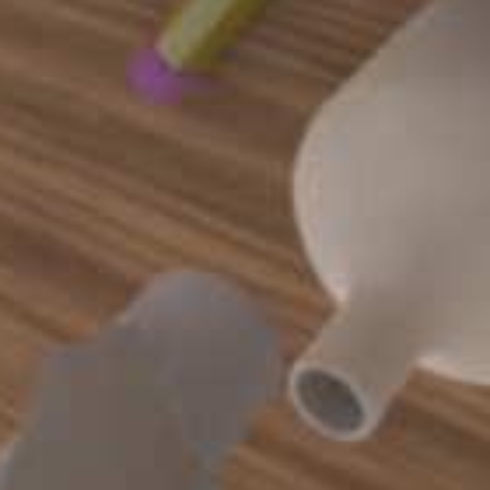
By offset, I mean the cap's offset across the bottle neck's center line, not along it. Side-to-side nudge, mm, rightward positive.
13 mm
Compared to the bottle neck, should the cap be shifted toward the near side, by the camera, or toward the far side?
Toward the far side, 13 mm.
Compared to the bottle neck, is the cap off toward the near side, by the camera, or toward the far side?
Toward the near side, 13 mm.
